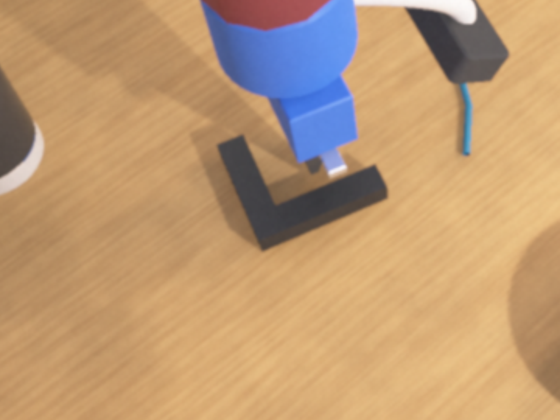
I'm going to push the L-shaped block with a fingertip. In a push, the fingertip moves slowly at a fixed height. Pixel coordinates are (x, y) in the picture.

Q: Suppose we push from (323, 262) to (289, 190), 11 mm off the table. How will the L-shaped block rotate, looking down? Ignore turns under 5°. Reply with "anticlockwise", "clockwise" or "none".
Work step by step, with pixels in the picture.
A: In the picture, it goes mostly up.
The center of mass is at (290, 196).
The push's line passes through the center of mass.
Pushing up, through the center of mass, slides it with almost no turn.
Answer: none
